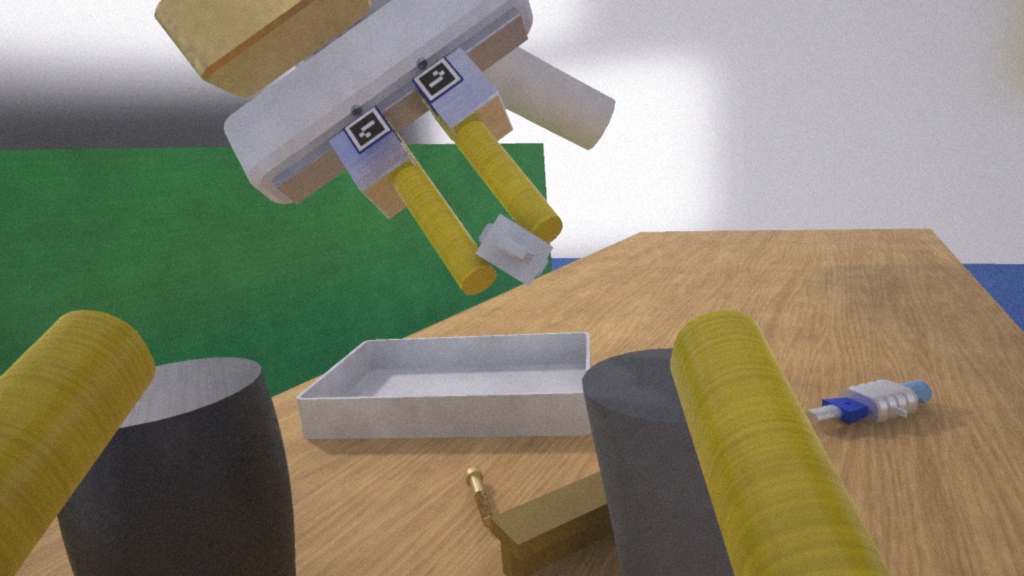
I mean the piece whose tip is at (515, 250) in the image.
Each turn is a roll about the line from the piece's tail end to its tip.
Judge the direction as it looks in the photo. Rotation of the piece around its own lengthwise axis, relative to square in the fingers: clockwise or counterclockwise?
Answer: counterclockwise

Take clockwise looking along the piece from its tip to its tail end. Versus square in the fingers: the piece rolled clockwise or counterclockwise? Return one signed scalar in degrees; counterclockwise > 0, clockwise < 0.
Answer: 23

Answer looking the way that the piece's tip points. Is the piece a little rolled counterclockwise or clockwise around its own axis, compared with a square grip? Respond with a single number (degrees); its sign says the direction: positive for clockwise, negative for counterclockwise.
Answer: 23

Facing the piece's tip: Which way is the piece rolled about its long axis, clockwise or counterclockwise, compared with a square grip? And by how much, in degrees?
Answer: 23 degrees counterclockwise
